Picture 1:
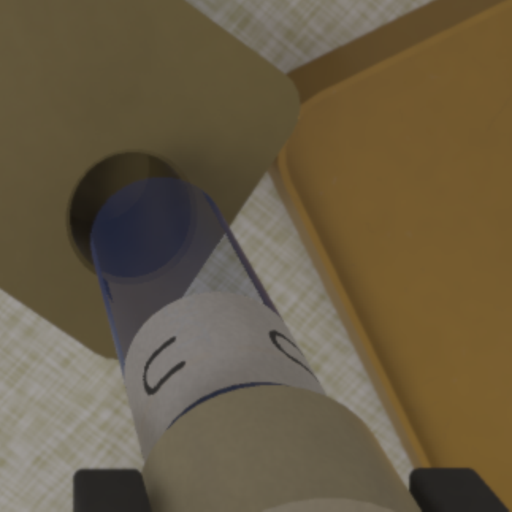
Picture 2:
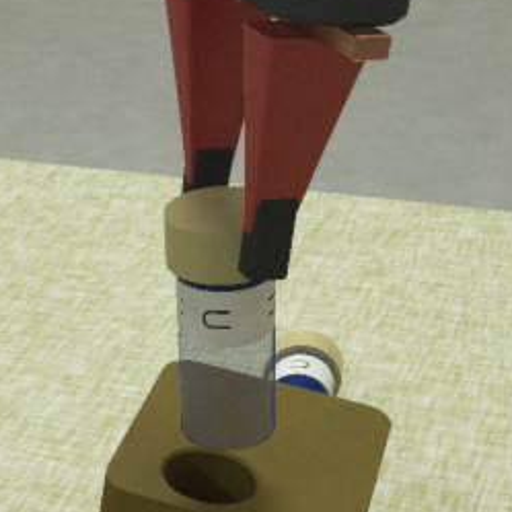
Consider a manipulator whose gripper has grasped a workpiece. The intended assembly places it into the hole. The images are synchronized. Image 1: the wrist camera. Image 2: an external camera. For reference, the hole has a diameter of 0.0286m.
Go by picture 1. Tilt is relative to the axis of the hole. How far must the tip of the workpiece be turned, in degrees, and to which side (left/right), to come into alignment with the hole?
5 degrees, left

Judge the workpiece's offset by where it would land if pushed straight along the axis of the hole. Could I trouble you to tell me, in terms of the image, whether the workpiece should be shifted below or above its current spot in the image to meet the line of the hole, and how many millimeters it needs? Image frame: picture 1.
Below, 2.7 mm

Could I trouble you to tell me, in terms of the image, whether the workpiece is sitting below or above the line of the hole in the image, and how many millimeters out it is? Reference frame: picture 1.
Above, 2.7 mm

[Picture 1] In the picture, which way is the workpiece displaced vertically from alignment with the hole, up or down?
Up

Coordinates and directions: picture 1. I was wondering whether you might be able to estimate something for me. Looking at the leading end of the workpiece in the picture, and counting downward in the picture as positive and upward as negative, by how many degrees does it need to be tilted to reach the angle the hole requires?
+10°

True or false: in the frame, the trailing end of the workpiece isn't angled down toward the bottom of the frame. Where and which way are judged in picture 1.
False

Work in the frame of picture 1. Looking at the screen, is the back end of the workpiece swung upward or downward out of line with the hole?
downward
